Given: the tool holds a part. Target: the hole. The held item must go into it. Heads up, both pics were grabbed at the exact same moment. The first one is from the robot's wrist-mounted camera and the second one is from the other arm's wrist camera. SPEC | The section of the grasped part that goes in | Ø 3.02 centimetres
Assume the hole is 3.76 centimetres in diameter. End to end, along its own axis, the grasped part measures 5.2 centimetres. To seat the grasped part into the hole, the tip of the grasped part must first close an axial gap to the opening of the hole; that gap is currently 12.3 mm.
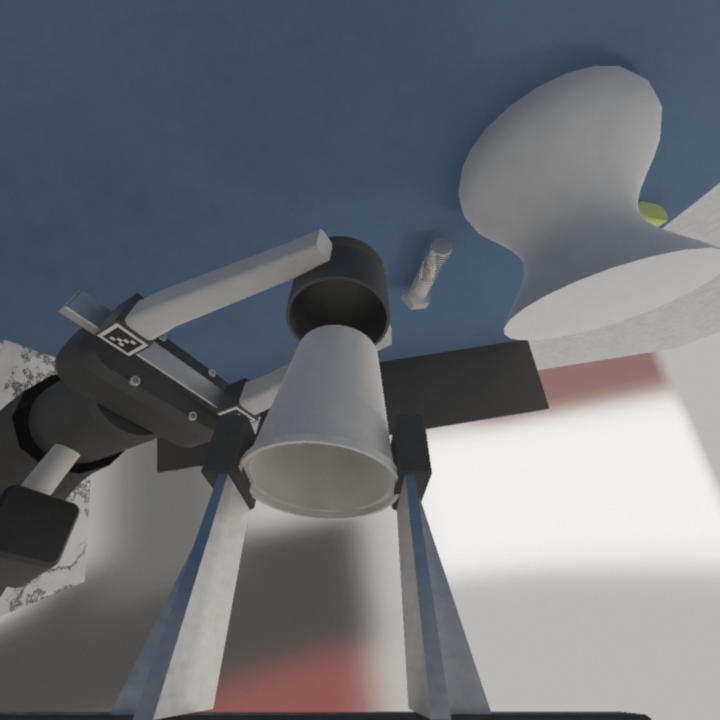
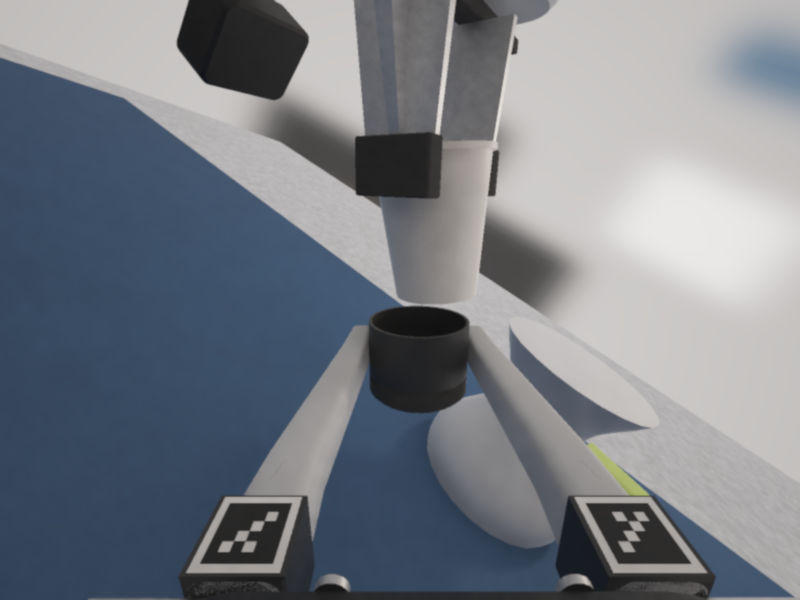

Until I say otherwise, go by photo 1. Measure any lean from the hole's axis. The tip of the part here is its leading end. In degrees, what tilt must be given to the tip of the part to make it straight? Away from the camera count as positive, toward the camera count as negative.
-2°
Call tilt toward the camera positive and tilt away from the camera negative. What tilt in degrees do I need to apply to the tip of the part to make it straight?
+2°
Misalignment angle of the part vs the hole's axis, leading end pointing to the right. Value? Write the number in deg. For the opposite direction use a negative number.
3
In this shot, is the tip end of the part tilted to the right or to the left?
It's tilted to the right.
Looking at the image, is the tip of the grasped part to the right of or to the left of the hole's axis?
Right
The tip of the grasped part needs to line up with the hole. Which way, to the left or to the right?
Left
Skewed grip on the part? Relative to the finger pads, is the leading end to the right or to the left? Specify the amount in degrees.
Right, 3 deg
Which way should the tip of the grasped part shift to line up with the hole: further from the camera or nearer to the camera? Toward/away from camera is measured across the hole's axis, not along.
Nearer
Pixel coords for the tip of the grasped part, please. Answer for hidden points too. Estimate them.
(337, 356)
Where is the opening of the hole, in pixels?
(338, 320)
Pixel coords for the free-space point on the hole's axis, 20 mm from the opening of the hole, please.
(335, 358)
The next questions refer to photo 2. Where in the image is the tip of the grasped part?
(436, 292)
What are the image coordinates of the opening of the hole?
(418, 319)
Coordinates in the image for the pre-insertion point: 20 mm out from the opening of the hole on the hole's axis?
(420, 270)
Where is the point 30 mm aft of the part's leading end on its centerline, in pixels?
(433, 212)
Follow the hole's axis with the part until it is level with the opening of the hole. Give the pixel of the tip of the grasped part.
(435, 323)
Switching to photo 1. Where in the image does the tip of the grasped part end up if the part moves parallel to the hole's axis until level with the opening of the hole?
(339, 334)
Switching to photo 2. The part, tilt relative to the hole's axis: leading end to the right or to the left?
Right
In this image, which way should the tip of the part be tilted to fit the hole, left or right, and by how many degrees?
Left, 4 degrees
